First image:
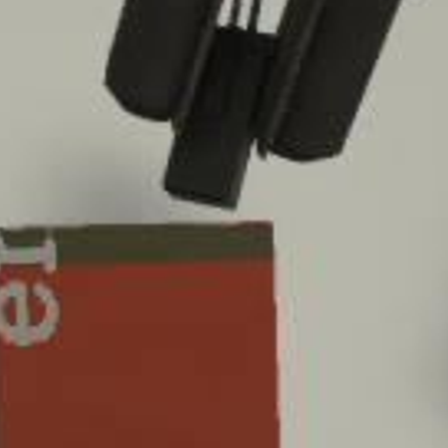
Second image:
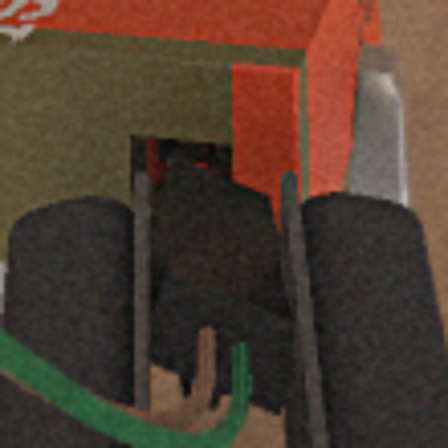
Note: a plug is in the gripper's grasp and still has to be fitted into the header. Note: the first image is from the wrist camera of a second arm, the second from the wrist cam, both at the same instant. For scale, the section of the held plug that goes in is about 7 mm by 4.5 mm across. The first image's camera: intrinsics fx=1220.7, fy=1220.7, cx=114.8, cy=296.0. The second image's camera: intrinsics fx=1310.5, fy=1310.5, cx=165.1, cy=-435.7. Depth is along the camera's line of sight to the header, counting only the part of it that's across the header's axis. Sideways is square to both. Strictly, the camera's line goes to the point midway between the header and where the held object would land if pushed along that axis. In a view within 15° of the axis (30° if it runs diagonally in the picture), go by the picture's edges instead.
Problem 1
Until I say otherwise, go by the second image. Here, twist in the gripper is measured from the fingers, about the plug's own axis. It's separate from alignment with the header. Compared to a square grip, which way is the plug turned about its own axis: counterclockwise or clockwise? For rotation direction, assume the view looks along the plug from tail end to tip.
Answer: clockwise
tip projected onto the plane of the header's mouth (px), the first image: (199, 226)
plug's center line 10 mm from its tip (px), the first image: (222, 105)
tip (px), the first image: (198, 200)
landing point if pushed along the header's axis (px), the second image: (218, 187)
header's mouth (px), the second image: (181, 175)
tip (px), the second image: (209, 205)
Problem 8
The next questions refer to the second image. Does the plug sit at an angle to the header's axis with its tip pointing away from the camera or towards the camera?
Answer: away
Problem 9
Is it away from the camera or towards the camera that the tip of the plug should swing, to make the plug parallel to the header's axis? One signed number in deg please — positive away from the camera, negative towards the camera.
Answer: -10.6
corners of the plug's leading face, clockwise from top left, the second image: (173, 154), (269, 193), (244, 256), (149, 217)
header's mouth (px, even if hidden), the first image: (172, 227)
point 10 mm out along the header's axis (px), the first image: (169, 128)
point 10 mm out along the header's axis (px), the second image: (140, 246)
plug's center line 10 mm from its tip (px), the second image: (216, 277)
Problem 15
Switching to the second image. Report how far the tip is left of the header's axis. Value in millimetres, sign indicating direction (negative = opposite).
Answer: -2.6
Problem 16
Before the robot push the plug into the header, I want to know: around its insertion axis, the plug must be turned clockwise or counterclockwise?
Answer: Counterclockwise
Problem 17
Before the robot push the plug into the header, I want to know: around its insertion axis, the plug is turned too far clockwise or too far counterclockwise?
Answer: Too far clockwise
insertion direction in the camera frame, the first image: [0.03, 1.00, 0.00]
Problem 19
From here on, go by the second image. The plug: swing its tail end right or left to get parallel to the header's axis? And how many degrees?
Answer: 13.1° left
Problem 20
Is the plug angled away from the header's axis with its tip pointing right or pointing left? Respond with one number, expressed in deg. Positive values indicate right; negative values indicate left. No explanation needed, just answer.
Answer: -13.1
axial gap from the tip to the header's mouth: 2.7 mm
